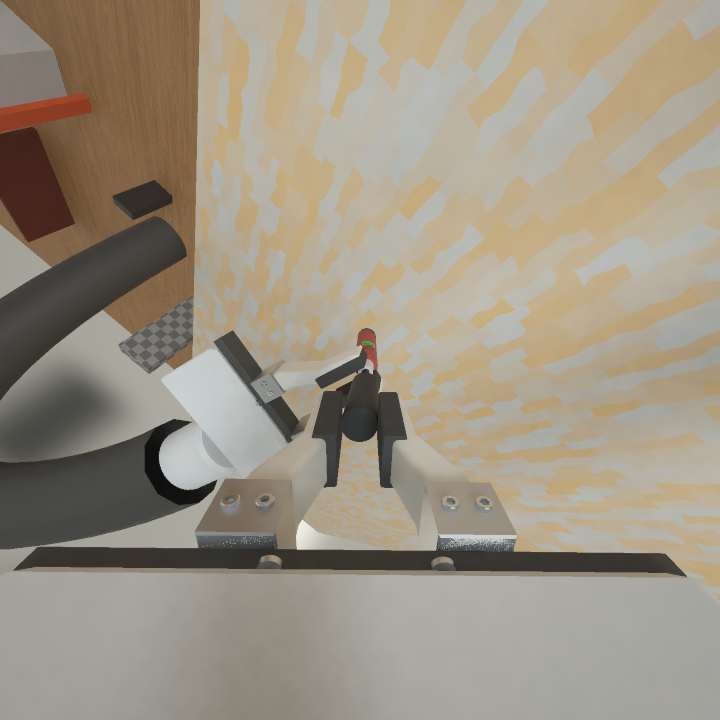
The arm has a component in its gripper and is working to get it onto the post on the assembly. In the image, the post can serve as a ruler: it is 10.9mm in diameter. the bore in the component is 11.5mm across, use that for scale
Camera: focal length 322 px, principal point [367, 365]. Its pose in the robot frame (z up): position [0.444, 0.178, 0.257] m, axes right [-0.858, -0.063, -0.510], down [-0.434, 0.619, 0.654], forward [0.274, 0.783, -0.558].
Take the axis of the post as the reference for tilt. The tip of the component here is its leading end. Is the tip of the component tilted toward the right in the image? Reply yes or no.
yes

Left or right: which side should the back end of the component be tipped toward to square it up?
Right
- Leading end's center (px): [365, 384]

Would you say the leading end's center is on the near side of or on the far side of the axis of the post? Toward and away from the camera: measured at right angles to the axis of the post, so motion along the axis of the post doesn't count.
Near side

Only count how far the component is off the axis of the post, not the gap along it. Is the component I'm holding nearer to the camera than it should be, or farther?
It's nearer than it should be.
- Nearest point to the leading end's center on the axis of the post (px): [364, 390]
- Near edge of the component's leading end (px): [365, 372]
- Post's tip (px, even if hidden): [365, 377]

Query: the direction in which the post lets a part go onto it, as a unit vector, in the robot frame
[0.40, 0.53, -0.75]
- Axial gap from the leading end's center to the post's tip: 20.7 mm
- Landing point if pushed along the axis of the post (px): [365, 372]
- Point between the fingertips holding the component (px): [360, 413]

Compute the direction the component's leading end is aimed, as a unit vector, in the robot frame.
[0.34, 0.60, -0.73]

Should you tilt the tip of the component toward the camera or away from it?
toward

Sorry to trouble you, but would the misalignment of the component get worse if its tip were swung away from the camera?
Yes
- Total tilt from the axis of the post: 5 degrees
